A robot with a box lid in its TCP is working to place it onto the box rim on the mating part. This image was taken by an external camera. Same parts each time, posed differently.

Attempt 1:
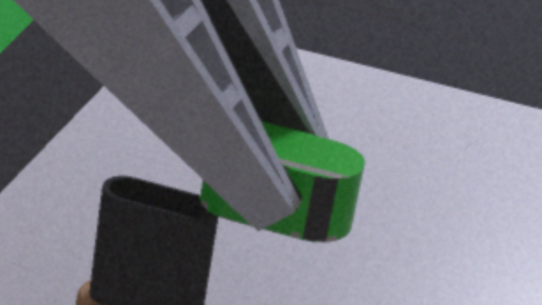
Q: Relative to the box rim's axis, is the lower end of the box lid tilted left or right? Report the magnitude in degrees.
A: 0°
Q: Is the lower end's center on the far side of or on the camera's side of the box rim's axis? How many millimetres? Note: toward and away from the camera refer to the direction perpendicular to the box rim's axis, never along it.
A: 4.0 mm to the camera's side
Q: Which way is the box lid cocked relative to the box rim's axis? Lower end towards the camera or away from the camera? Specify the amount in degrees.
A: 0°
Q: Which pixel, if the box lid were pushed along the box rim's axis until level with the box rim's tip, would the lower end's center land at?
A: [273, 226]

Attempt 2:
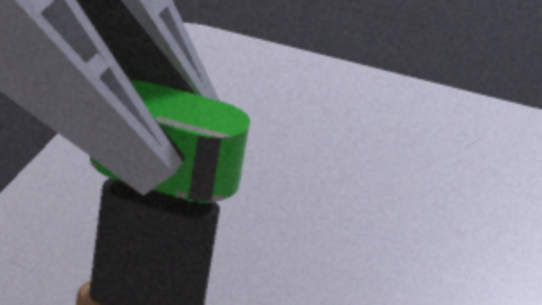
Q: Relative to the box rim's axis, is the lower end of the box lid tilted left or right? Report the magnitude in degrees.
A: 0°
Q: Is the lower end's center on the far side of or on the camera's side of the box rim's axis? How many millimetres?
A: 0.0 mm
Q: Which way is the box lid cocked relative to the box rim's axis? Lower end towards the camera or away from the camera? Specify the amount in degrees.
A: 0°
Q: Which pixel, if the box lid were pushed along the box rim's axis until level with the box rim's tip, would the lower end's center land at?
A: [160, 197]

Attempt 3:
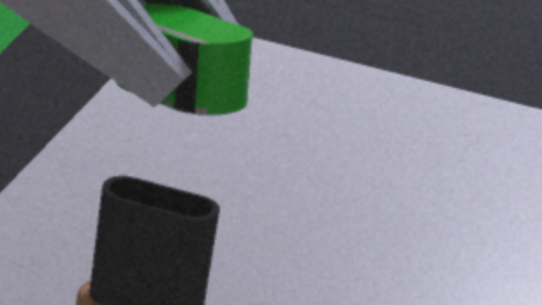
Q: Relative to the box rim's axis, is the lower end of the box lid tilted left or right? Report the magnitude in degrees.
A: 5° right
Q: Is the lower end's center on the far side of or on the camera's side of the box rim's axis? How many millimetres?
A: 6.3 mm to the far side
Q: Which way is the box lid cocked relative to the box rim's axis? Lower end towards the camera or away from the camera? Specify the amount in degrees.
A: 8° towards
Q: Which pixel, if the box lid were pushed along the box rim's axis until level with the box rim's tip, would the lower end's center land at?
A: [168, 181]

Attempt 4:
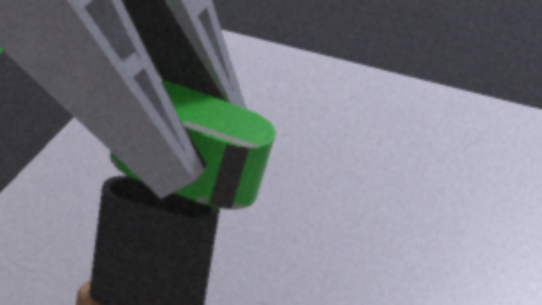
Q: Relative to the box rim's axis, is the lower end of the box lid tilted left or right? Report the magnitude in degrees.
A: 6° left
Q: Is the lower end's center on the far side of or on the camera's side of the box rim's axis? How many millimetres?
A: 0.7 mm to the camera's side
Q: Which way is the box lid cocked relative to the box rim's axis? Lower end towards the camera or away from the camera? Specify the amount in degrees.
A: 1° away
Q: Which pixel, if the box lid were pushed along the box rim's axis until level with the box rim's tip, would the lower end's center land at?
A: [179, 201]

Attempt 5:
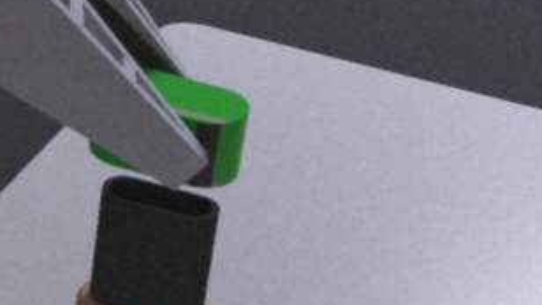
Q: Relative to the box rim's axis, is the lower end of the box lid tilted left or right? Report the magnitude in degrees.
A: 0°
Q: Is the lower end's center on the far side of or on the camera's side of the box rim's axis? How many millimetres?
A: 0.2 mm to the far side
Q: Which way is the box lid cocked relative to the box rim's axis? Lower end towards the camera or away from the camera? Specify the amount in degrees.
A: 1° away
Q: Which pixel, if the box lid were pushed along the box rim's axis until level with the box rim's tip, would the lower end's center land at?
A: [158, 196]

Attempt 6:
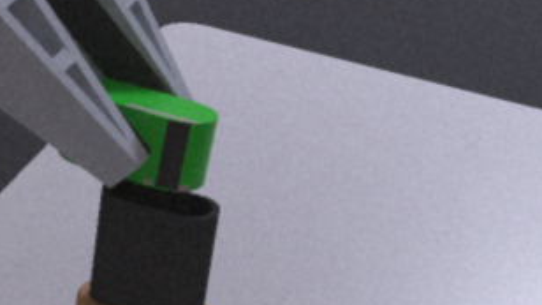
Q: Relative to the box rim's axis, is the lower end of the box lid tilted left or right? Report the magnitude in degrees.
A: 3° left
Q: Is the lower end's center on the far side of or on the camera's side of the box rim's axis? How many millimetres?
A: 2.8 mm to the far side
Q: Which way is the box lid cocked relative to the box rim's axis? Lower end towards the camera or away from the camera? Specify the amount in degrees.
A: 10° towards
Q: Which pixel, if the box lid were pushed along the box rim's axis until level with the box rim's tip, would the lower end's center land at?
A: [128, 185]

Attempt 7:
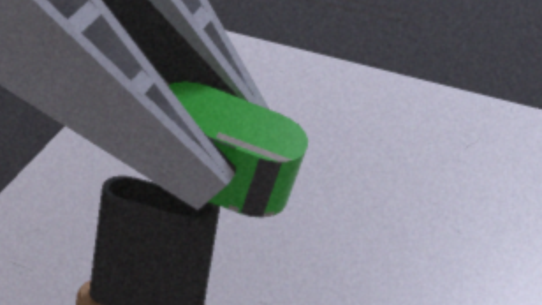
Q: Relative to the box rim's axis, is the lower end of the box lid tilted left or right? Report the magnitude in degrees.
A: 7° left
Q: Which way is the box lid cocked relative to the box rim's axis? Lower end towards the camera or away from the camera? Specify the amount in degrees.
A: 9° away
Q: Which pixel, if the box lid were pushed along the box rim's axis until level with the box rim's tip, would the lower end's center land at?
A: [210, 204]

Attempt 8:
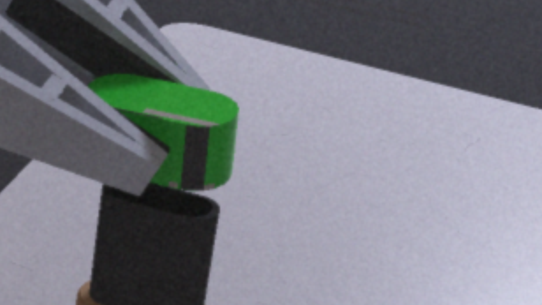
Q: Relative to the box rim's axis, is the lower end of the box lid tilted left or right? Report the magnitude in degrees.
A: 3° right
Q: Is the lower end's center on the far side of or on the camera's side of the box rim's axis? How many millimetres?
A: 1.9 mm to the far side
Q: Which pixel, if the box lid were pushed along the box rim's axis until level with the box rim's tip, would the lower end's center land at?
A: [153, 190]
